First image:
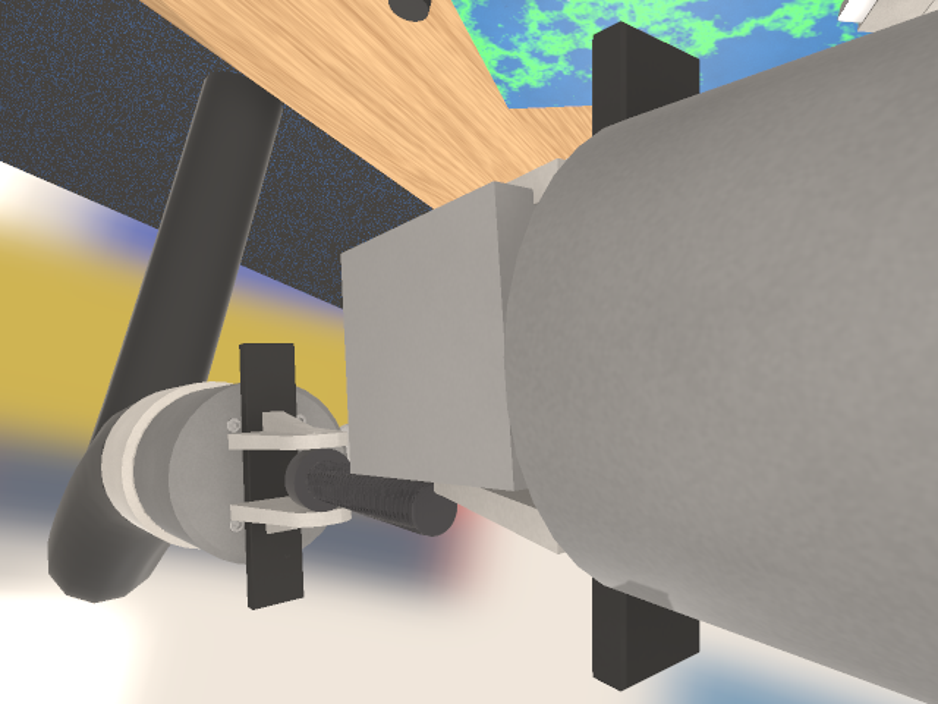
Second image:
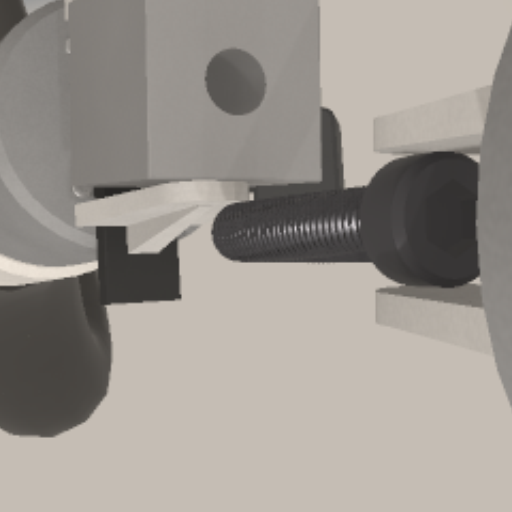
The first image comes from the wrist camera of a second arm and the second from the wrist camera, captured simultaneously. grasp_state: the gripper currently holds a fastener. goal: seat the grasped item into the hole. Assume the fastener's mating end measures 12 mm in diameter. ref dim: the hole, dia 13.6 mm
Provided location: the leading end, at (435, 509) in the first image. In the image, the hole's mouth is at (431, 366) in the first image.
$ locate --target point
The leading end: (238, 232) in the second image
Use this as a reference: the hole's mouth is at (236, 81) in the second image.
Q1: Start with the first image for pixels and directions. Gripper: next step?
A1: Swing the fastener's rear end 2° down in the image and 3° toward the camera, pivoting on its leading end. Move the fastener 30.1 mm up in the image and 5.4 mm toward the camera. Then push it straight in.
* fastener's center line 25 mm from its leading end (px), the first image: (383, 495)
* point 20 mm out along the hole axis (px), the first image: (383, 373)
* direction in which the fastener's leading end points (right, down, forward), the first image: [0.56, -0.06, -0.82]
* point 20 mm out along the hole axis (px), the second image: (285, 69)
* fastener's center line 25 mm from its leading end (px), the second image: (295, 228)
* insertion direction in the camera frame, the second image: [-0.61, -0.01, 0.79]
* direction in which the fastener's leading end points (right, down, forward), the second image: [-0.56, 0.02, 0.82]
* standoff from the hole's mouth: 5.1 mm
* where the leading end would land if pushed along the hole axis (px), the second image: (227, 232)
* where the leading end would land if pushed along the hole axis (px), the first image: (449, 511)

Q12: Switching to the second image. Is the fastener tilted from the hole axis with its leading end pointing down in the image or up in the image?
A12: down

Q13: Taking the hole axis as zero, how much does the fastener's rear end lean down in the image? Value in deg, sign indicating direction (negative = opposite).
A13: -2
